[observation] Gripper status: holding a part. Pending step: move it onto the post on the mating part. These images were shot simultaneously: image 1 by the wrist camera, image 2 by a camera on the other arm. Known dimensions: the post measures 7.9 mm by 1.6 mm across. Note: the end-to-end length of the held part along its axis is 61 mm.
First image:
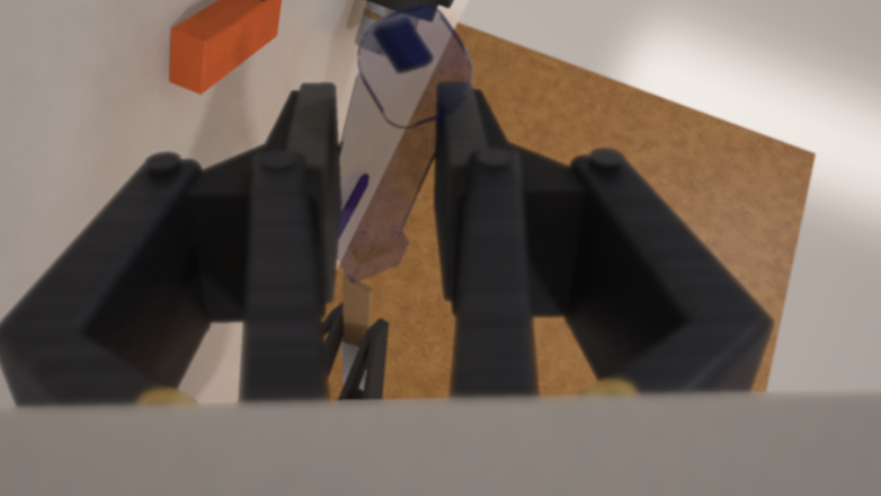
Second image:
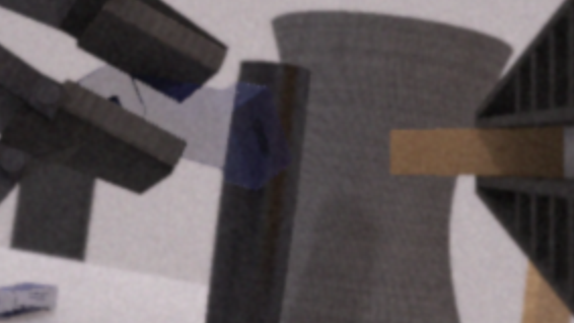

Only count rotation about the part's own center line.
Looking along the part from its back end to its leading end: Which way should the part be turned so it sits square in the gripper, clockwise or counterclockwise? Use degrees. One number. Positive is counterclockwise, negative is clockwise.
-27

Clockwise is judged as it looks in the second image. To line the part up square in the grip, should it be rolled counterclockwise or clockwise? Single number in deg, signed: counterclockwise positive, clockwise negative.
27

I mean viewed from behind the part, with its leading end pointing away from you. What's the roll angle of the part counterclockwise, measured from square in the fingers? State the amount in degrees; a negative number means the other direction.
27
